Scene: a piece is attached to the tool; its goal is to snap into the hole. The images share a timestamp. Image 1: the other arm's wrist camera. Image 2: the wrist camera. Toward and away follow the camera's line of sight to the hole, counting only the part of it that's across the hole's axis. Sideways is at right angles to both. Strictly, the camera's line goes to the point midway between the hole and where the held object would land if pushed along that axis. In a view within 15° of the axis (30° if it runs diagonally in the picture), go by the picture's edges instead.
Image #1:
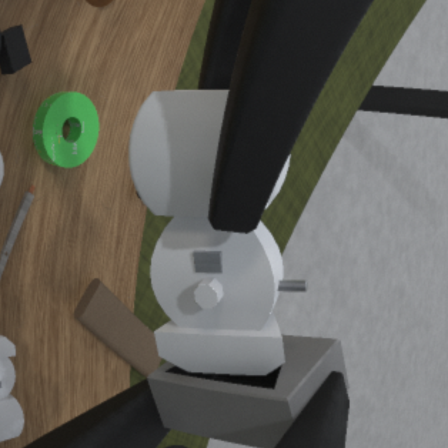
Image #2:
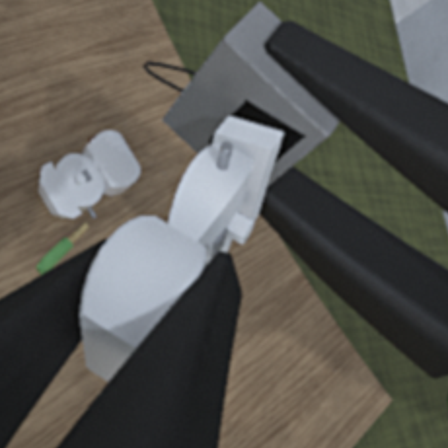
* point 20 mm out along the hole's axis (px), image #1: (213, 293)
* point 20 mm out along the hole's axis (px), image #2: (208, 198)
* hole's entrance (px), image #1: (230, 366)
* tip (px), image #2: (254, 149)
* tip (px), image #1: (229, 365)
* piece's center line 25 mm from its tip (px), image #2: (206, 216)
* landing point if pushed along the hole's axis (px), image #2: (257, 146)
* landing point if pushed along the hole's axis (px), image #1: (231, 370)
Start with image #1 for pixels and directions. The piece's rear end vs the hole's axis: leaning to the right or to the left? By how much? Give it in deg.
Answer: right, 5 degrees
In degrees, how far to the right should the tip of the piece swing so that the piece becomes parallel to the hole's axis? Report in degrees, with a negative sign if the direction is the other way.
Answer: 5
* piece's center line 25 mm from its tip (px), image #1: (216, 272)
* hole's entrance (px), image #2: (249, 143)
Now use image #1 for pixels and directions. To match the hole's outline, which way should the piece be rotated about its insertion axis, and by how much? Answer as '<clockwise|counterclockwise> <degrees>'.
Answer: clockwise 19
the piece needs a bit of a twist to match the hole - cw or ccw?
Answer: cw
